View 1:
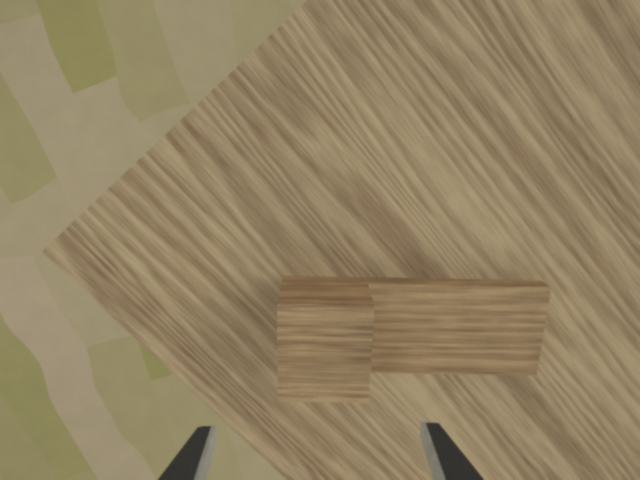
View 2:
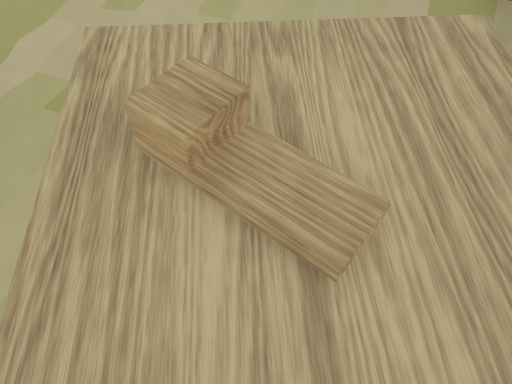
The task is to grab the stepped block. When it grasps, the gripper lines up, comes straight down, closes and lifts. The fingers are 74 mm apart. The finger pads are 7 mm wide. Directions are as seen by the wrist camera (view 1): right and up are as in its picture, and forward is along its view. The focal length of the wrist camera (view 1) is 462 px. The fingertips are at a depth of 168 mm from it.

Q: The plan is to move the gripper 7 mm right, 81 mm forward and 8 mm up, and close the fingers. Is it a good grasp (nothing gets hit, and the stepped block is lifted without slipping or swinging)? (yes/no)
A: no

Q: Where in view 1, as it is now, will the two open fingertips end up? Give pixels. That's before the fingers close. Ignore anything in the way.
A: [262, 355] and [399, 353]

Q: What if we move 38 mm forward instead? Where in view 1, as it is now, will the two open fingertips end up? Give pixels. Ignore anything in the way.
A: [236, 396] and [401, 394]

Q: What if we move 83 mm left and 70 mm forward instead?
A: [86, 375] and [230, 373]

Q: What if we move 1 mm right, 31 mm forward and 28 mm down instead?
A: [236, 467] and [407, 464]

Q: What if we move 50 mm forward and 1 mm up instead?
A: [240, 386] and [397, 383]
